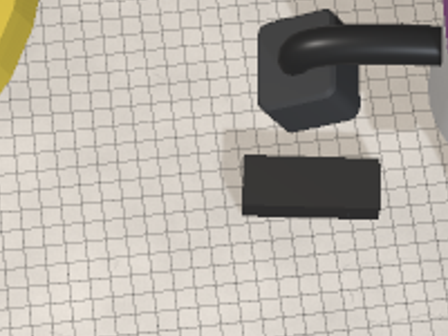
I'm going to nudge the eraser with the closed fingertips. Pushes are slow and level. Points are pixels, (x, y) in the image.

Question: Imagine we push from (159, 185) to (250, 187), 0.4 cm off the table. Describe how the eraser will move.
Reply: It slides along with almost no turn.
